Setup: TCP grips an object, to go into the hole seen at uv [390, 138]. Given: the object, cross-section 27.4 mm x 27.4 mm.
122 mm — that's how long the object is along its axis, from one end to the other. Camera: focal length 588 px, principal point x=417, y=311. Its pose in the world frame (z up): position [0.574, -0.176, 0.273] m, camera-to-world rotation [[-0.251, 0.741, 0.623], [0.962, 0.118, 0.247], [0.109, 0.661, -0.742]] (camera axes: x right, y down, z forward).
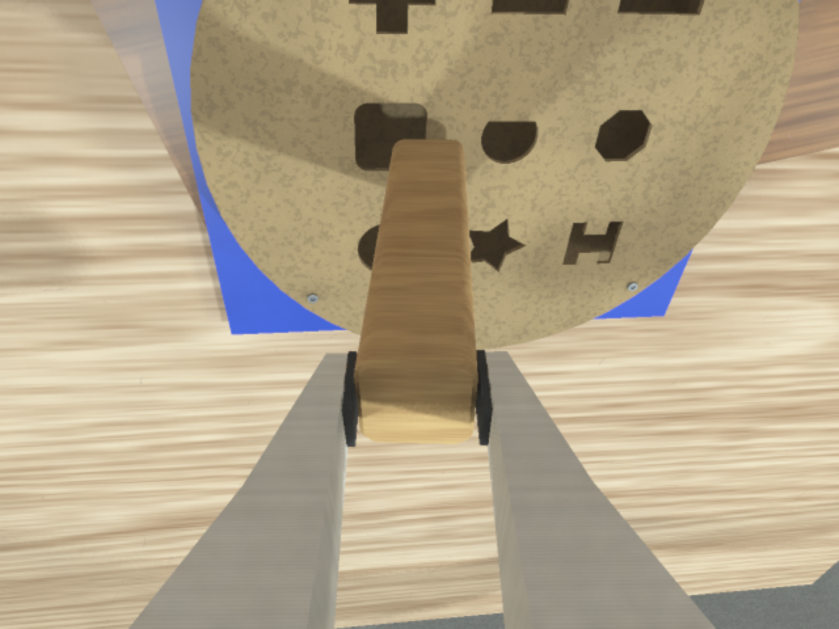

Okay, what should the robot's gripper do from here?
Swing the object's rear end 7.8 degrees right and 4.5 degrees away from the camera, pivoting on its tip. Twist it 2.8 degrees clockwise, as seen from its rear end. Shift the object 11.5 mm left and 13.2 mm towards the camera. Then slide it straight in.
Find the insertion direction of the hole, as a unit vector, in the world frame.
[0.00, 0.00, -1.00]
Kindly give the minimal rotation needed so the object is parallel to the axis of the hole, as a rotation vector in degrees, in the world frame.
[-9, 1, 0]
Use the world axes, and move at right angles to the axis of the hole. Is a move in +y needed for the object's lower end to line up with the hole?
No
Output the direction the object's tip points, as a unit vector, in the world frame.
[0.01, 0.16, -0.99]
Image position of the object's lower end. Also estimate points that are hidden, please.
x=428, y=172
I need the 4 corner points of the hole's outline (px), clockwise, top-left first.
x=353, y=102, x=428, y=102, x=424, y=170, x=355, y=171
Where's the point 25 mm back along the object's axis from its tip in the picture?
x=426, y=203
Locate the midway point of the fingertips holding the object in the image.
x=416, y=368
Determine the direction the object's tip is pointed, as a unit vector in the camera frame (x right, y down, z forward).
[0.04, -0.63, 0.78]
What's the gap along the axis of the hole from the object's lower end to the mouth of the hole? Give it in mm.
8.4 mm
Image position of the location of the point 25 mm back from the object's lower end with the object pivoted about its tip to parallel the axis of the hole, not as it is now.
x=437, y=205
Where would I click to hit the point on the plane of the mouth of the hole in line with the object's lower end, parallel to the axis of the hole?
x=425, y=162
